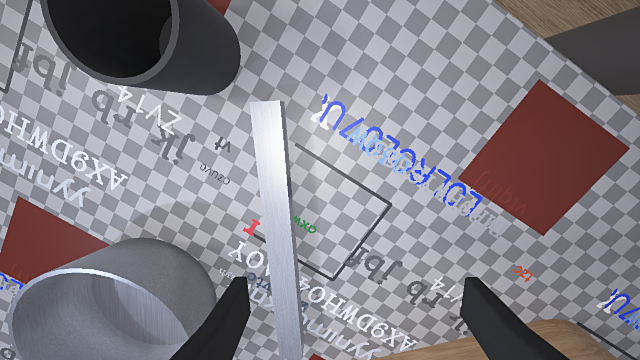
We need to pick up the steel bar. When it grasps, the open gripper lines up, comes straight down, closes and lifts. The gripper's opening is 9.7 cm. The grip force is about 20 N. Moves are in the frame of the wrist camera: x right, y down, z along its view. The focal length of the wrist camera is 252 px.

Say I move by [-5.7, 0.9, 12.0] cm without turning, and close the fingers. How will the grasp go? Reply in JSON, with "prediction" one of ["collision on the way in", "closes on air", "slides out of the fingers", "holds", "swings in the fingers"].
{"prediction": "holds"}

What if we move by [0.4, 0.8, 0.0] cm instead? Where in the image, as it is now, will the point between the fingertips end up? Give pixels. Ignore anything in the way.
[361, 313]

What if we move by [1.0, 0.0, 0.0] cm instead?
[374, 296]

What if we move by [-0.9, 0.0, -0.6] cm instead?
[335, 302]
